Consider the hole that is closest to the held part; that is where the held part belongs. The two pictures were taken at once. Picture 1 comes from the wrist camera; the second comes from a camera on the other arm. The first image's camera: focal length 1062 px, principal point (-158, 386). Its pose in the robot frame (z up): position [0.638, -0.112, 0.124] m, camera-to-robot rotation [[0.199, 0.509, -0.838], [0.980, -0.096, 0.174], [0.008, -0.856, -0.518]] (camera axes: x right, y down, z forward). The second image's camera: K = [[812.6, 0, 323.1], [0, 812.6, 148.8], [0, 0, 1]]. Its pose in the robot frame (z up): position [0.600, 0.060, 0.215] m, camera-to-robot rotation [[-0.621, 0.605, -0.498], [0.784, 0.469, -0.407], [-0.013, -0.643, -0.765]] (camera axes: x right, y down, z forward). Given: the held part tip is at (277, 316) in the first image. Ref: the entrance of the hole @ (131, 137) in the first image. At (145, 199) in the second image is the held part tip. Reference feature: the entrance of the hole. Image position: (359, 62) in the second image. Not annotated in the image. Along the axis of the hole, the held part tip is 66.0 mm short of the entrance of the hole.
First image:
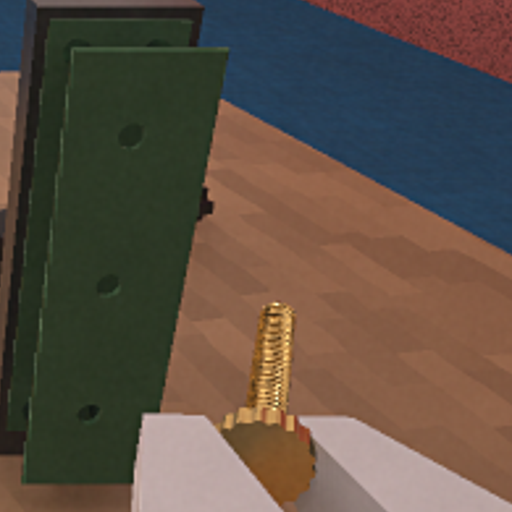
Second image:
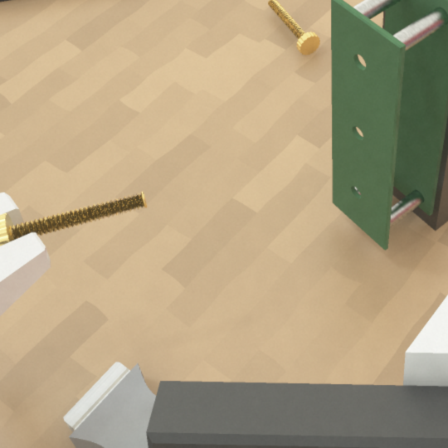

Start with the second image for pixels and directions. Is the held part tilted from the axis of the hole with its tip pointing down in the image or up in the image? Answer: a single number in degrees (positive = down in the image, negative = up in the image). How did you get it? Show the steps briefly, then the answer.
Tip at (145, 199)
30 mm back along its center line: (8, 235)
If it were straight, that would be at (24, 276)
The difference has a component of 44.2 px up in the image
At about 4.7 px/mm, that's 44.2 / 4.7 = 9.4 mm
Its rear end leans asin(9.4 / 30) = 18° that way, so its tip points down in the image
=> +18
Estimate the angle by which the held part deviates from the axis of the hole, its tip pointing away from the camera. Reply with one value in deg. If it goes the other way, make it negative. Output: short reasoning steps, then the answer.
If it were straight, the held part would be seen about 78° from end-on
It's seen about 92° from end-on
Its rear end leans 92 - 78 = 14° away from the camera, so its tip points toward the camera
=> -14
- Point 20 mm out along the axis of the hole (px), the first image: (164, 178)
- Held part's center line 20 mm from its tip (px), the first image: (267, 401)
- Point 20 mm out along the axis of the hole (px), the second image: (300, 99)
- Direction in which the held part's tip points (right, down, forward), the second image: [0.95, -0.25, 0.19]
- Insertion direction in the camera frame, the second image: [0.75, -0.51, 0.42]
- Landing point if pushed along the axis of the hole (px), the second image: (360, 62)
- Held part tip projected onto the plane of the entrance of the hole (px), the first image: (133, 137)
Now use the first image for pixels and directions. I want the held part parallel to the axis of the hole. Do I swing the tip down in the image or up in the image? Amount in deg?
0°
